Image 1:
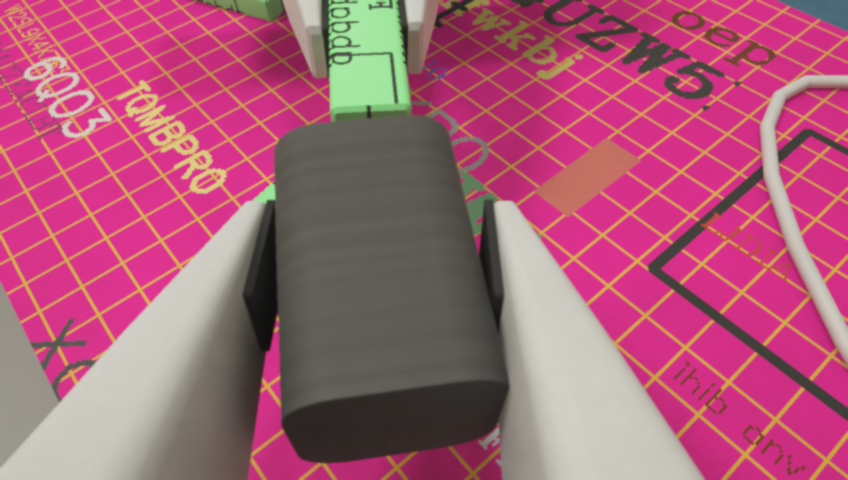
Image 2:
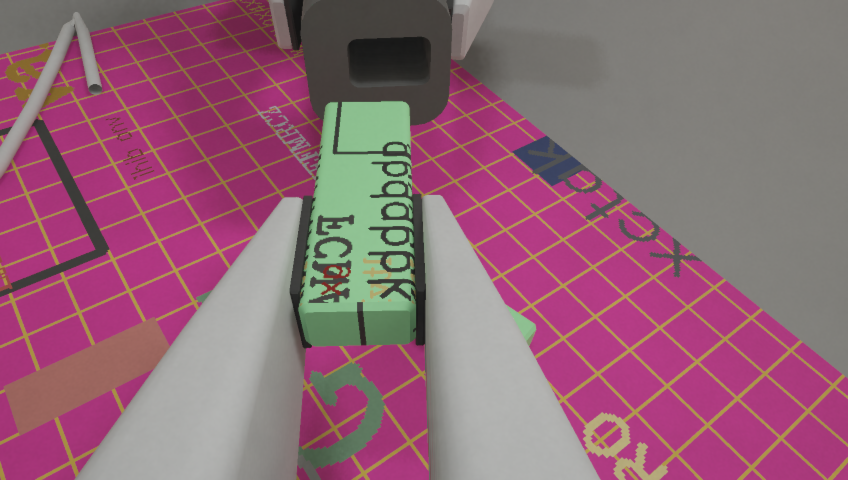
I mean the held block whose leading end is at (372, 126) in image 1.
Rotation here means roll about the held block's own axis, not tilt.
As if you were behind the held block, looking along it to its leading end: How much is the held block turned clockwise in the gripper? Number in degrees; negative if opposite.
0

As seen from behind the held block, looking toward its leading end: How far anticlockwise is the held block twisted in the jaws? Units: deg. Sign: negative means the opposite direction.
0

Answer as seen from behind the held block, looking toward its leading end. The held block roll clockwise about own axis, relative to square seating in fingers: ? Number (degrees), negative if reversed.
0
